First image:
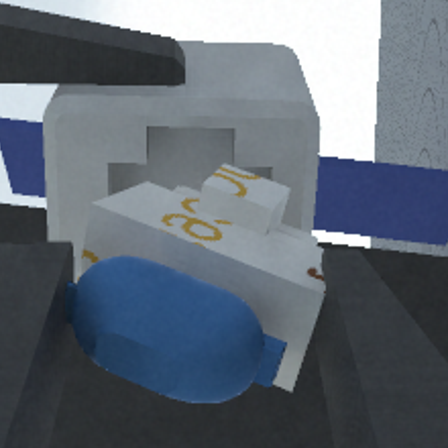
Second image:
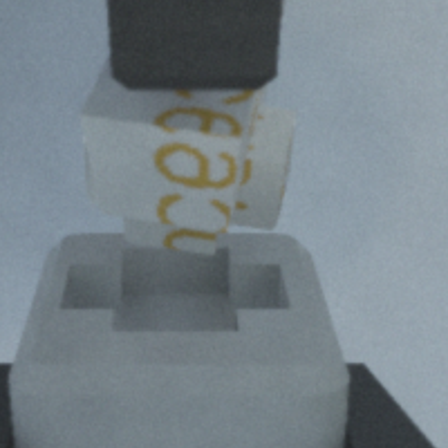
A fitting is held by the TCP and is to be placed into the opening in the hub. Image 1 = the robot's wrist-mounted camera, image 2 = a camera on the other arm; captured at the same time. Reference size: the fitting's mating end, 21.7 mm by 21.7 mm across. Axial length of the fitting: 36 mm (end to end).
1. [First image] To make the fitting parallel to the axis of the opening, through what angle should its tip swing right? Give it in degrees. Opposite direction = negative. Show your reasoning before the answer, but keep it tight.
Tip at (241, 239)
30 mm back along its center line: (159, 336)
If it were straight, that would be at (249, 342)
The difference has a component of 89.9 px left
At about 8.47 px/mm, that's 89.9 / 8.47 = 10.6 mm
Its rear end leans asin(10.6 / 30) = 21° that way, so its tip points right
=> -21

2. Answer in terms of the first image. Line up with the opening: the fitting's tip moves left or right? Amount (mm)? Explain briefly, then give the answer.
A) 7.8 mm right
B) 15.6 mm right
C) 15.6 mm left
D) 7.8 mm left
Tip at (241, 239), opening at (189, 205)
Gap along the axis ≈ 8.5 mm
Pushed straight in, it lands at (239, 216)
Its miss has a component of 50.7 px right
Scale that way ≈ 6.54 px/mm
Offset = 50.7 / 6.54 = 7.8 mm
=> D

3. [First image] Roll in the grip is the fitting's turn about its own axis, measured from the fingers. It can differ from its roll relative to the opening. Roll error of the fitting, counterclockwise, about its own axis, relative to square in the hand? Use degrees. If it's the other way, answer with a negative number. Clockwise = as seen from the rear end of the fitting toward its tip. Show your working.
Across its tip, its midline runs from (177, 214) to (307, 264)
Square in the fingers, that would run from (176, 227) to (310, 251)
So it's rolled about 12° clockwise
=> -12

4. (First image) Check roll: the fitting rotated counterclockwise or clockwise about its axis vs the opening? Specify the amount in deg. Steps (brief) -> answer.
Across its tip, its midline runs from (177, 214) to (307, 264)
Matched to the opening, that would run from (176, 227) to (310, 251)
So it's rolled about 12° clockwise
=> clockwise, 12°

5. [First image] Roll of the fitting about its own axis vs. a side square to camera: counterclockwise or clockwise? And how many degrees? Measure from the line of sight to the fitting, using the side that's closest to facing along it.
counterclockwise, 22°

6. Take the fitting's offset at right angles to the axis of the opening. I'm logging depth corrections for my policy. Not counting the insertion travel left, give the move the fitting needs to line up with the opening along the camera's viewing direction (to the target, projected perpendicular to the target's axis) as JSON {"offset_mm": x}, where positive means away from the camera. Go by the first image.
{"offset_mm": -2.0}

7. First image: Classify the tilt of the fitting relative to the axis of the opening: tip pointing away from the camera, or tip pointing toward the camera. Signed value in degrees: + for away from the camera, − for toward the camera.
0
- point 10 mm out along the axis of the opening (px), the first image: (187, 231)
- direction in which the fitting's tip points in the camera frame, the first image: [0.36, -0.41, 0.84]
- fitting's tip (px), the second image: (189, 191)
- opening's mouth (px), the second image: (175, 285)
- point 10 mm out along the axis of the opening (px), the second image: (174, 199)
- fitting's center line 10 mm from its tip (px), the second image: (192, 117)
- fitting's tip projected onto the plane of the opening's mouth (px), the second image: (189, 260)
